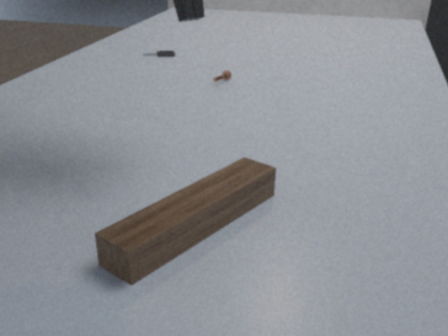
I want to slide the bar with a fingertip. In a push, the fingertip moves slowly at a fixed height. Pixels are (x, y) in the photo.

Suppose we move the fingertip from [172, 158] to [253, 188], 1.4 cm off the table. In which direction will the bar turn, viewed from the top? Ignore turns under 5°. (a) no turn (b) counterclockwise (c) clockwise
c
